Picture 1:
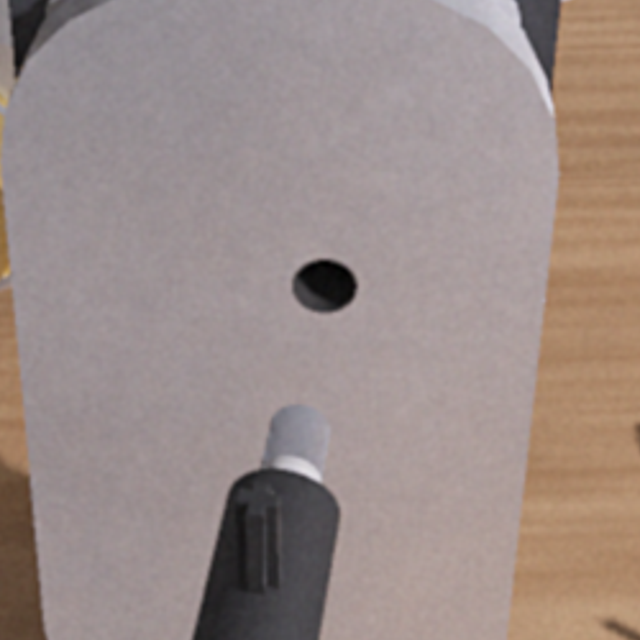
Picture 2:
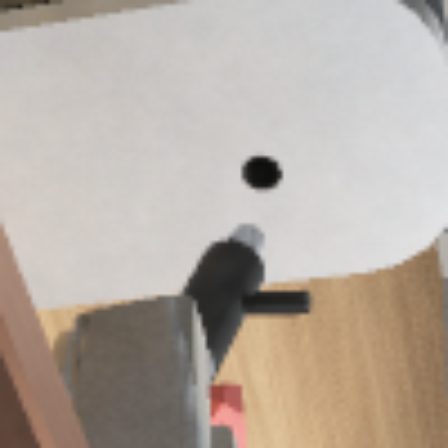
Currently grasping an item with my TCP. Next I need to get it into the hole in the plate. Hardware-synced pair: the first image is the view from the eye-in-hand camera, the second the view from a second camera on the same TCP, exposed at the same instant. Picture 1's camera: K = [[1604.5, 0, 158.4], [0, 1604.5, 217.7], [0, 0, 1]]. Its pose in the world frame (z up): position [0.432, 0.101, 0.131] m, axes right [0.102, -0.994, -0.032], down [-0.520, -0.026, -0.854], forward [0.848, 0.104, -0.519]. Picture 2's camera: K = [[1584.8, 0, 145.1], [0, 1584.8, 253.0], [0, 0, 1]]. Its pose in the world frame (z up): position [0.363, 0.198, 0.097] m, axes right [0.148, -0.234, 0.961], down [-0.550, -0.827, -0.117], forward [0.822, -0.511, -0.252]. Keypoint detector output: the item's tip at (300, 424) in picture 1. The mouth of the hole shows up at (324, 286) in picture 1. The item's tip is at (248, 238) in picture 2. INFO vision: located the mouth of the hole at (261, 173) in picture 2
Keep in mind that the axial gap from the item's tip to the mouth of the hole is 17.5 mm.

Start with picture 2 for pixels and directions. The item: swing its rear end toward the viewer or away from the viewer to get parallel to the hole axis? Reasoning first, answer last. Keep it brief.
Tip at (248, 238)
10 mm back along its center line: (227, 279)
If it were straight, that would be at (240, 287)
The difference has a component of 5.2 px toward the viewer
At about 7.33 px/mm, that's 5.2 / 7.33 = 0.7 mm
Its rear end leans asin(0.7 / 10) = 4° that way, so its tip points away from the viewer
Answer: away

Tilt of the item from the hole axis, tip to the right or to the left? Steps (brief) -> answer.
Tip at (248, 238)
10 mm back along its center line: (227, 279)
If it were straight, that would be at (240, 287)
The difference has a component of 14.2 px to the left
At about 8.97 px/mm, that's 14.2 / 8.97 = 1.6 mm
Its rear end leans asin(1.6 / 10) = 9° that way, so its tip points to the right
Answer: right

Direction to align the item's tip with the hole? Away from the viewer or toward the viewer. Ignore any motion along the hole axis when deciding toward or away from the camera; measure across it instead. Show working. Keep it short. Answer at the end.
Picture 2: tip at (248, 238), hole at (261, 173)
Picture 1: tip at (300, 424), hole at (324, 286)
Let g be the gap along the axis, d the offset away from picture 2's camera, and s the offset to the right in picture 2
s ≈ -0.2 mm
In picture 2 it looks 7.8 mm out along the axis: 0.51 g + 0.86 d = 7.8
In picture 1 it looks -1.4 mm across the axis (right is positive): 0.94 d + 0.34 s = -1.4
Solving: g = 17.7 mm, d = -1.4 mm
Answer: away
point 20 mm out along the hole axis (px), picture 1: (320, 453)
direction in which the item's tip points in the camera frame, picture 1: [0.22, -0.62, 0.76]
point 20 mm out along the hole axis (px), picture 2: (246, 260)
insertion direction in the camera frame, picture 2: [0.15, -0.55, 0.82]
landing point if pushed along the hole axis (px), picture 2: (261, 163)
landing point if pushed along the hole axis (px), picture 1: (307, 282)

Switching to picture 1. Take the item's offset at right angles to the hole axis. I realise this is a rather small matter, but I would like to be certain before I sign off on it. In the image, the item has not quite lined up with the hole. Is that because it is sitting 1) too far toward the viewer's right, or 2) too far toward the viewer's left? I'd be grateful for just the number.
2
